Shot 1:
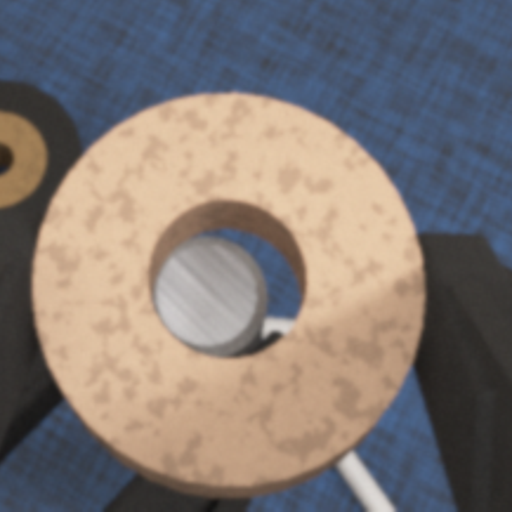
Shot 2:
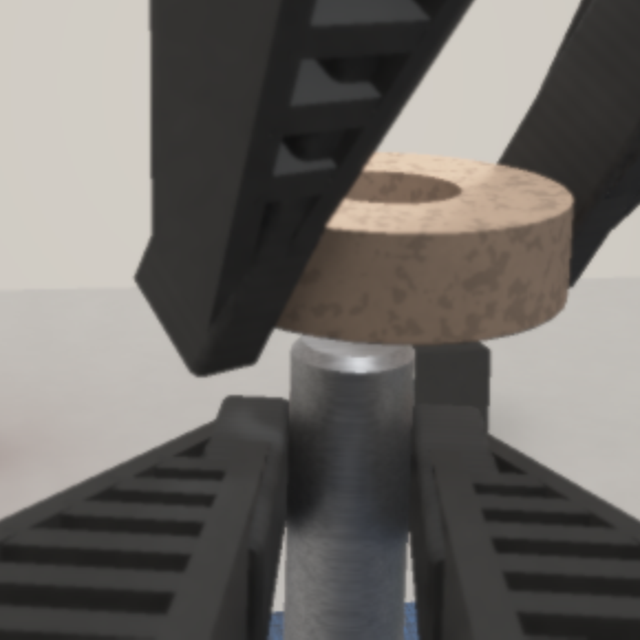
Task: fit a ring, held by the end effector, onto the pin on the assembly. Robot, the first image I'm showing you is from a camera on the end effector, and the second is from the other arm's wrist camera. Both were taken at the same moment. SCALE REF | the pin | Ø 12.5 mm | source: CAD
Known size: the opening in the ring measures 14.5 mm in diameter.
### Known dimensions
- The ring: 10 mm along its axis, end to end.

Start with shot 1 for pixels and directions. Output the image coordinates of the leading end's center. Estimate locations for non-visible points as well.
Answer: (226, 302)
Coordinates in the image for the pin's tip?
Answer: (206, 294)
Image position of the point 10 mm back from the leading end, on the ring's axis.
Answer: (227, 277)
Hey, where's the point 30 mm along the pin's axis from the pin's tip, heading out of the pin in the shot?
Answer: (205, 209)
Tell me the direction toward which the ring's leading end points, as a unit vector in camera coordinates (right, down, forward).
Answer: [0.04, 0.47, 0.88]
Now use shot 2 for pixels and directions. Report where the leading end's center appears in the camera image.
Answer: (384, 285)
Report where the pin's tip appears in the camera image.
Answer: (353, 339)
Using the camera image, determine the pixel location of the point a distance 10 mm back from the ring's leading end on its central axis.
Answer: (387, 187)
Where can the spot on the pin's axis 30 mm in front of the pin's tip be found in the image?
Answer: (363, 41)
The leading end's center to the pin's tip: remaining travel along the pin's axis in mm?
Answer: 5.7 mm
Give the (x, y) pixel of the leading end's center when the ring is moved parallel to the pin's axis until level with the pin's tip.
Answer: (382, 341)
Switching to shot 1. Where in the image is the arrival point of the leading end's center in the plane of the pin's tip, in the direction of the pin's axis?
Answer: (225, 315)
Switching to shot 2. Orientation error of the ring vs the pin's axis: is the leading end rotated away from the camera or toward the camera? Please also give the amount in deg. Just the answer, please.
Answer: 0°
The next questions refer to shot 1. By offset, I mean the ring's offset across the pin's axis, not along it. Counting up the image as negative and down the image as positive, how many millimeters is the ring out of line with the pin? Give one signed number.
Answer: +2.2 mm
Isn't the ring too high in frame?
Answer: No
